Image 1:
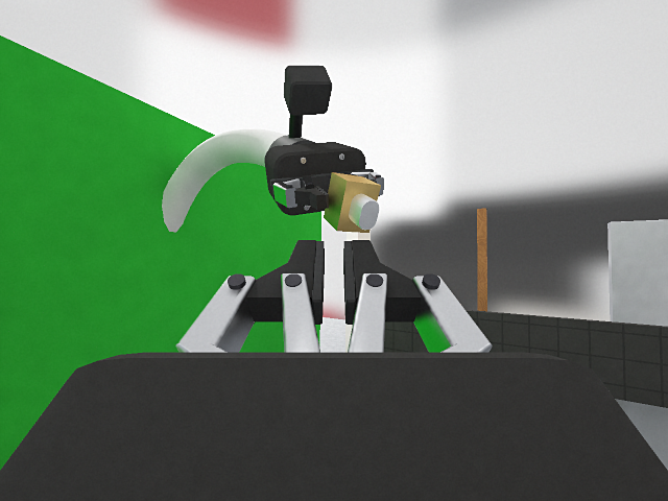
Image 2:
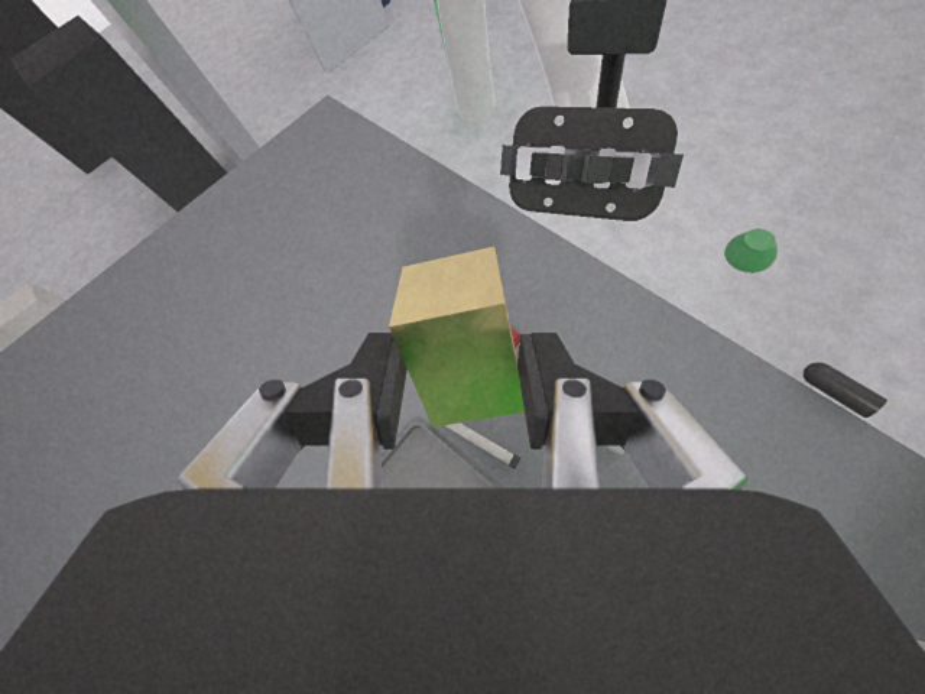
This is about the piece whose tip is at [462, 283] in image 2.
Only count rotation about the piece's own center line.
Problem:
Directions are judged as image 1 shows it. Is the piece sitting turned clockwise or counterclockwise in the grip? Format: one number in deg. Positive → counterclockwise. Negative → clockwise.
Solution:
-13
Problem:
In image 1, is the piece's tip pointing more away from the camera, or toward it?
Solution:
toward
